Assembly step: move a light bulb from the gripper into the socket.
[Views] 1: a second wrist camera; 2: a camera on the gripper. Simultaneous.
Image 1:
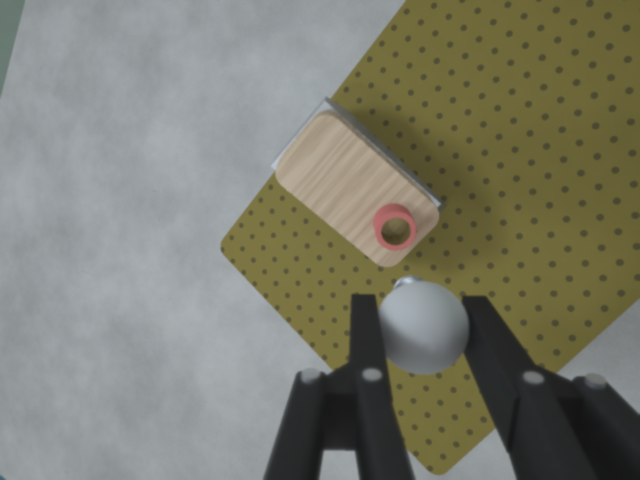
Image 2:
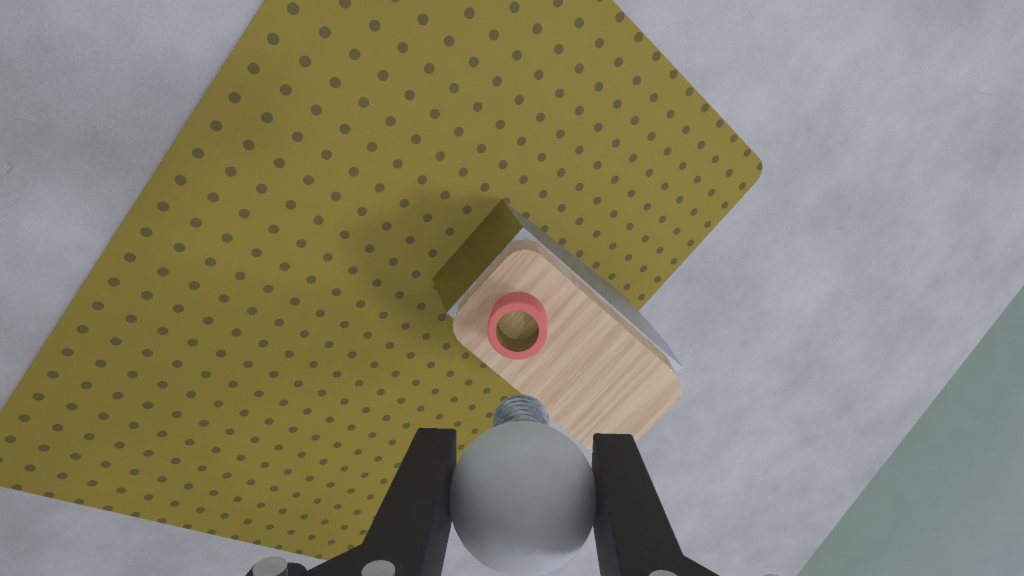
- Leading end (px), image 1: (410, 291)
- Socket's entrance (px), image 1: (396, 231)
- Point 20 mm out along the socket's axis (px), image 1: (400, 245)
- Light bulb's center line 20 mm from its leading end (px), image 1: (417, 312)
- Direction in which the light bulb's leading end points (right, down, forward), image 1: [0.06, -0.28, 0.96]
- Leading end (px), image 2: (520, 417)
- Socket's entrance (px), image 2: (517, 331)
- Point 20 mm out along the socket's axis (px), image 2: (516, 350)
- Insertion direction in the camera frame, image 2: [0.03, -0.24, 0.97]
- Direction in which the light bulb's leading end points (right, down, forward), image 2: [0.00, -0.32, 0.95]
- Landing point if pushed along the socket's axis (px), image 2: (524, 332)
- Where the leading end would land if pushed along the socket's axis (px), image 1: (391, 231)
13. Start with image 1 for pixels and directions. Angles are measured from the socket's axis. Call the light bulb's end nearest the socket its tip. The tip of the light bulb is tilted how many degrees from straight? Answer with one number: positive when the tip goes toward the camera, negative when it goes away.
-5°
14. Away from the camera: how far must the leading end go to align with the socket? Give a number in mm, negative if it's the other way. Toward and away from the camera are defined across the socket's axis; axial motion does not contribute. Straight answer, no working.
1
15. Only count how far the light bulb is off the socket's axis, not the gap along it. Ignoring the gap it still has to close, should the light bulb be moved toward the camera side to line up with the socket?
No
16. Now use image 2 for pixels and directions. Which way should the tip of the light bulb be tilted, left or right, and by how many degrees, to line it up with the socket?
Right, 2 degrees
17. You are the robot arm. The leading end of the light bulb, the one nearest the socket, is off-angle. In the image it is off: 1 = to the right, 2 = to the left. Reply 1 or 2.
2
